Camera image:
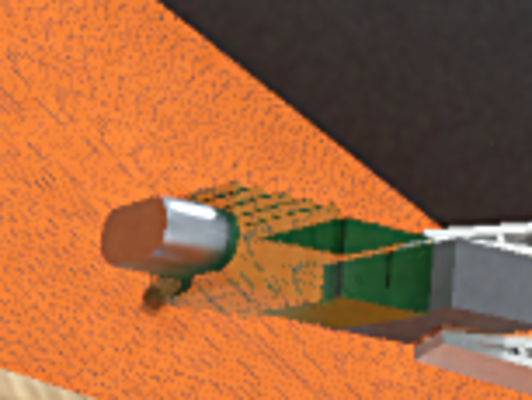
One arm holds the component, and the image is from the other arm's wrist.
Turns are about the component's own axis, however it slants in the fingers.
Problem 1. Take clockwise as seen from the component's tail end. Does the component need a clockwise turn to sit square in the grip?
Yes
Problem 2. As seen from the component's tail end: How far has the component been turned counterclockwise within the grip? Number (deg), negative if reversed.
+16.5
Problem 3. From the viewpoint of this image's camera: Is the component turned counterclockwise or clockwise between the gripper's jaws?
Clockwise
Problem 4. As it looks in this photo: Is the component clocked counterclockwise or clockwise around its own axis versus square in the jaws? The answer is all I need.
Clockwise
